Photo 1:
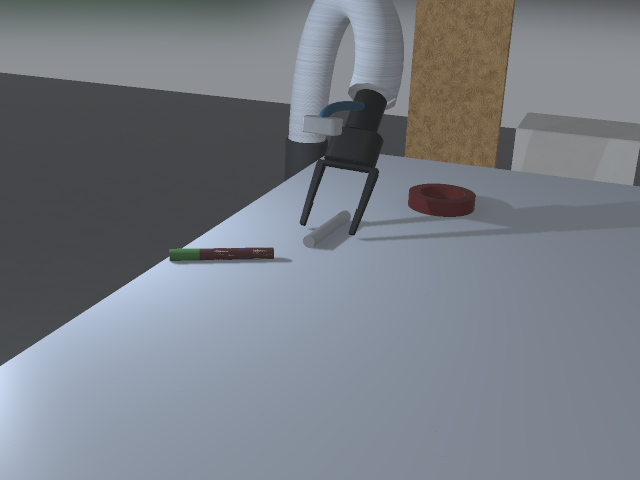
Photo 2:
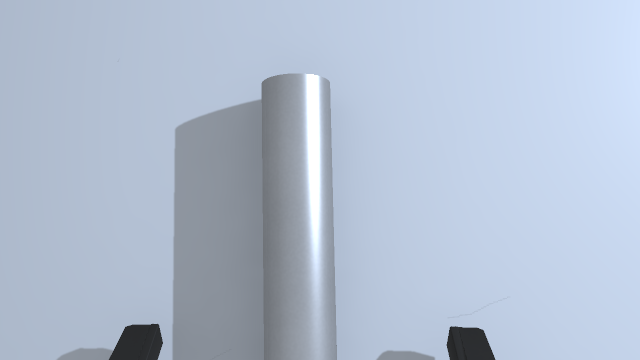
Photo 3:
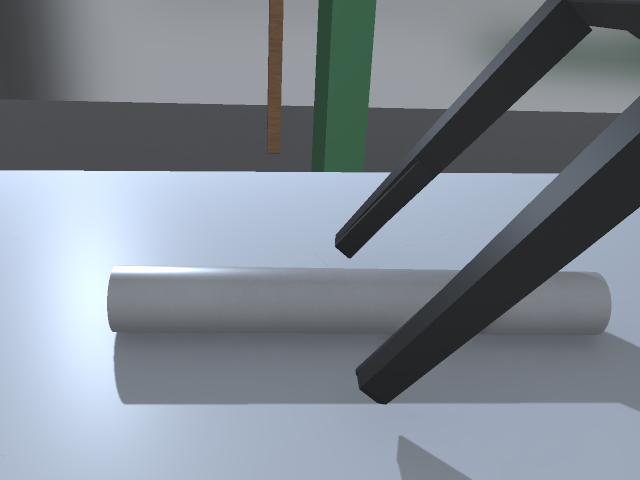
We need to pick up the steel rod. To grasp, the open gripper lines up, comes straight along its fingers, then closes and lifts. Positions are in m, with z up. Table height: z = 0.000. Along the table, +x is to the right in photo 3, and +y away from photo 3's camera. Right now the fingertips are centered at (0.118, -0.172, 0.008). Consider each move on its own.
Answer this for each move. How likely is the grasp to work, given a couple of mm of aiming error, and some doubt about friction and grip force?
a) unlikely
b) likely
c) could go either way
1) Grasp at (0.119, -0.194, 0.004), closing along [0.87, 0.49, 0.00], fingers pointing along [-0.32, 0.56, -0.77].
a
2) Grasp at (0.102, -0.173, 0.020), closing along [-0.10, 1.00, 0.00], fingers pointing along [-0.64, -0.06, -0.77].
a
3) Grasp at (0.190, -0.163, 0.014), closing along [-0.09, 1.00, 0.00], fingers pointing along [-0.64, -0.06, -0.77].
a
